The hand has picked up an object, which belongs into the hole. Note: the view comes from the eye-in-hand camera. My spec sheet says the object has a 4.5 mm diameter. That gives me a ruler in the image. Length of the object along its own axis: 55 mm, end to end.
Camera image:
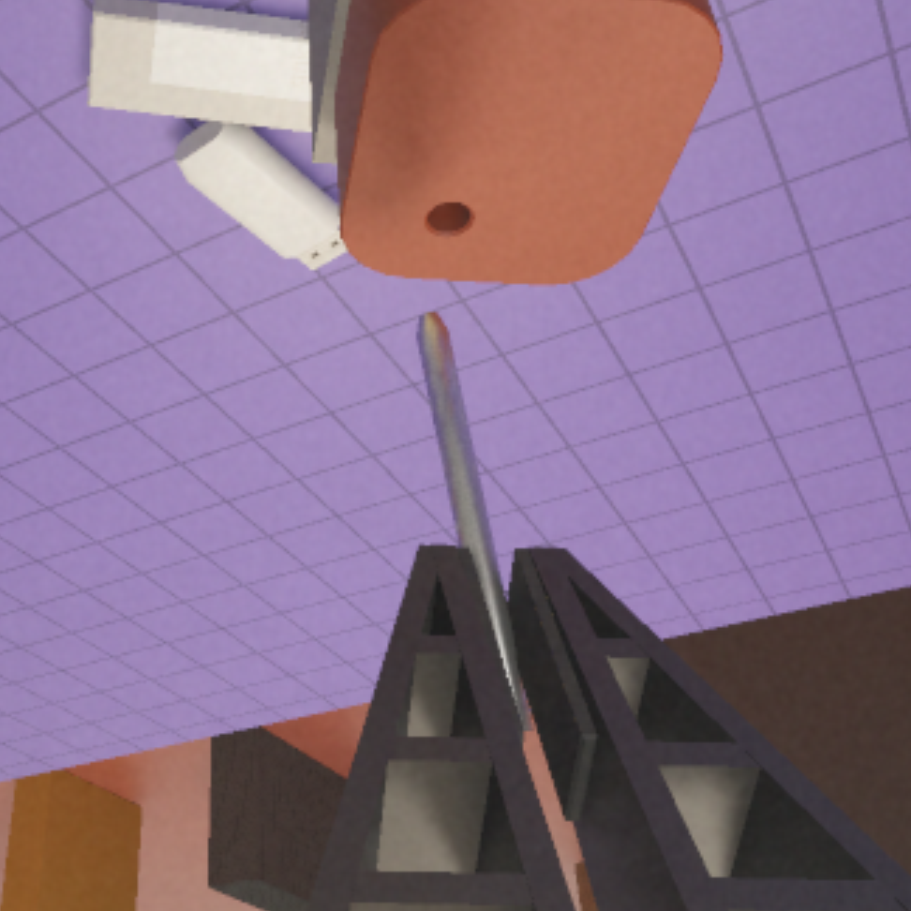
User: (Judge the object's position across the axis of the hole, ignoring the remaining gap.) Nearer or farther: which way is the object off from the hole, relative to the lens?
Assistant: Farther
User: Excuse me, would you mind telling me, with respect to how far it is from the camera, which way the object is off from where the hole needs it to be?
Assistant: Too far from the camera
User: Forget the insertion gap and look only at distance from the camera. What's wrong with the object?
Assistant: Too far from the camera.
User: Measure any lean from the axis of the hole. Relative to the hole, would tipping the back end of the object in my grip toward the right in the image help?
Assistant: No
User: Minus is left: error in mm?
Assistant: -4.3 mm
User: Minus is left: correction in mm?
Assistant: 4.3 mm
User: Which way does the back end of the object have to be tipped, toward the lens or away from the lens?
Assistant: Toward the lens
